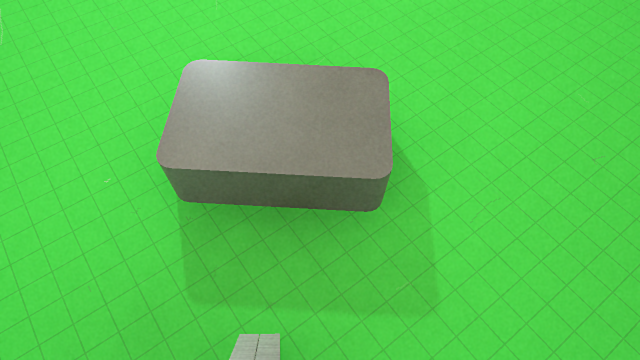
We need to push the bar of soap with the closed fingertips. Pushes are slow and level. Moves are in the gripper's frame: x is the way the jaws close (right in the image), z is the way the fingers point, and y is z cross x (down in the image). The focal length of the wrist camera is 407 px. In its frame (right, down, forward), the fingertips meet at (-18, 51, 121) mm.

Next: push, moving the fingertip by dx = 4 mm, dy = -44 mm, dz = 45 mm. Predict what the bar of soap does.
It slides along with almost no turn.

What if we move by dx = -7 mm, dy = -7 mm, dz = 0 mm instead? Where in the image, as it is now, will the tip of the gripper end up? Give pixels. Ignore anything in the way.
(235, 332)
